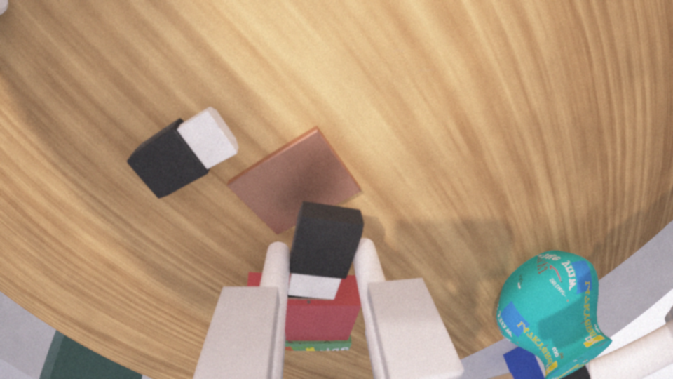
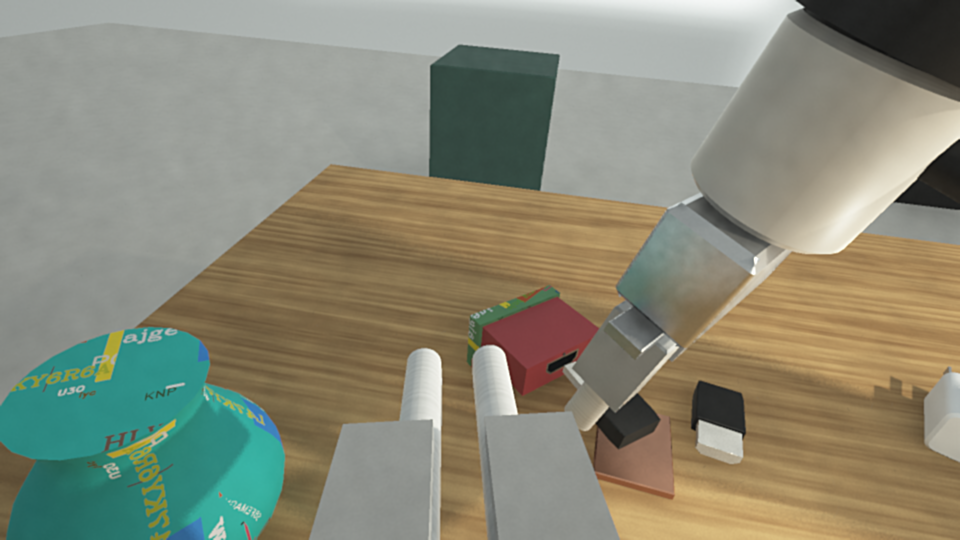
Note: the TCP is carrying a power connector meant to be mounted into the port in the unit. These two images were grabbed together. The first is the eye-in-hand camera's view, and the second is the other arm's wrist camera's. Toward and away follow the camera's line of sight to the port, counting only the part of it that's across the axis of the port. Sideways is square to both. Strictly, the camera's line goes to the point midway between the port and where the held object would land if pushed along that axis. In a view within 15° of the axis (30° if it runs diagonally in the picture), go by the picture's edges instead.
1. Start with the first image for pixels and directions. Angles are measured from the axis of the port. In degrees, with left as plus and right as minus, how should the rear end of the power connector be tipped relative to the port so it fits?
+5°
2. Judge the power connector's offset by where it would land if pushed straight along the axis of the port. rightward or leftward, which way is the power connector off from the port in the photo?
rightward
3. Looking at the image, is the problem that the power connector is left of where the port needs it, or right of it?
It's right of it.
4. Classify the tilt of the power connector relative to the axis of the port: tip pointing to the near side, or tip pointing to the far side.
Near side
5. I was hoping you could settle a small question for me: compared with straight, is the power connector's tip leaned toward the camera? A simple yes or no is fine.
Yes
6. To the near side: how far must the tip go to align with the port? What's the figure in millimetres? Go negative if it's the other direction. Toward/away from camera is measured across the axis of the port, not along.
-8
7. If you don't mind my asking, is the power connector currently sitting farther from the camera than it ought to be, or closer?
closer
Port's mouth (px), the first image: [308, 291]
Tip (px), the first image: [310, 291]
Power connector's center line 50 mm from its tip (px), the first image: [332, 215]
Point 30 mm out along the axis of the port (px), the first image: [313, 257]
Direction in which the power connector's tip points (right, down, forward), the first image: [-0.23, 0.84, 0.49]
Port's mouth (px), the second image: [562, 362]
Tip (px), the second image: [578, 364]
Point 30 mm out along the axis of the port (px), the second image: [598, 394]
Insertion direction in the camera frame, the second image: [-0.57, -0.48, 0.66]
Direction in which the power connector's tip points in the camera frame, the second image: [-0.49, -0.58, 0.66]
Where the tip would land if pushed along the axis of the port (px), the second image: [564, 352]
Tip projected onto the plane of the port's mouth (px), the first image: [308, 304]
